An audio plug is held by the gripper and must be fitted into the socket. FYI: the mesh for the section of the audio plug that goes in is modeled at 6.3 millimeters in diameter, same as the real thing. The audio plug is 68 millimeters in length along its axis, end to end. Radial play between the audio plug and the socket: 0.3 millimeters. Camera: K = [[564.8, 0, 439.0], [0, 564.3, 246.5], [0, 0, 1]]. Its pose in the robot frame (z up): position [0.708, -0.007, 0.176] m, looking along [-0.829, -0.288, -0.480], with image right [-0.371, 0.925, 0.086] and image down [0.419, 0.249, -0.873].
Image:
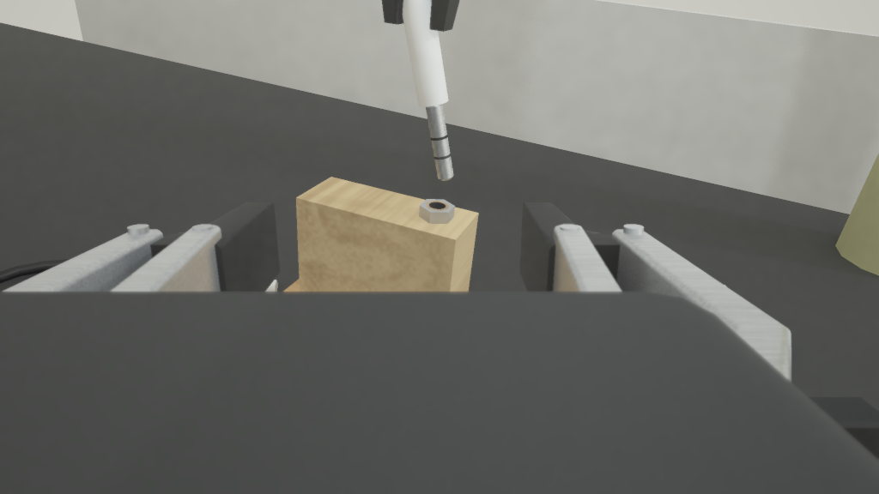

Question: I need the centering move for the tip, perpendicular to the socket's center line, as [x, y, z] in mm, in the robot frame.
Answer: [2.2, -1.8, 0.0]
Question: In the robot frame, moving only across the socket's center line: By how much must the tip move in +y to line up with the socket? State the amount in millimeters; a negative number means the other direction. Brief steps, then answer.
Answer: Move right ≈ -2.4 mm, along [-0.33, 0.94, 0.00]
Move away from the camera ≈ -1.5 mm, along [-0.94, -0.33, 0.00]
y: -2.4 × 0.94 + -1.5 × -0.33 = -1.8 mm
Answer: -1.8
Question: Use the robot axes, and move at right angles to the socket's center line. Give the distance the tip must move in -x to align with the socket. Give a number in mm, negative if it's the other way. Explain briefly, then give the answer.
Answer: Move right ≈ -2.4 mm, along [-0.33, 0.94, 0.00]
Move away from the camera ≈ -1.5 mm, along [-0.94, -0.33, 0.00]
x: -2.4 × -0.33 + -1.5 × -0.94 = 2.2 mm
Answer: -2.2
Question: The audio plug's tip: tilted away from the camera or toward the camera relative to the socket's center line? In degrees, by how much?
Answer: toward, 2°
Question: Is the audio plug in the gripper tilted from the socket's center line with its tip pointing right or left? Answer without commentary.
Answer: right
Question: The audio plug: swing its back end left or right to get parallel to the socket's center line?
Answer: right
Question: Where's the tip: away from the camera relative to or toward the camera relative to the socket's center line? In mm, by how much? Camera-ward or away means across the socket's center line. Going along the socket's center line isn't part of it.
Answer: away, 1.5 mm
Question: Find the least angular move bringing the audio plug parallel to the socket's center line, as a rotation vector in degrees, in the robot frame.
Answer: [-14, -3, 0]
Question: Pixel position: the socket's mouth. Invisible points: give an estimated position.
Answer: (437, 205)
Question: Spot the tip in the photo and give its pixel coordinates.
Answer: (446, 178)
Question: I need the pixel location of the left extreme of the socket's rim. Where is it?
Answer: (428, 204)
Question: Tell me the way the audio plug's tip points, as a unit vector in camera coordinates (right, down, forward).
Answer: [0.16, 0.88, 0.44]
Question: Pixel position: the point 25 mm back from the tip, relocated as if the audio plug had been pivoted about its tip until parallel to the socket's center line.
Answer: (452, 116)
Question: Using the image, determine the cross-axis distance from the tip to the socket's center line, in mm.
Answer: 2.8 mm
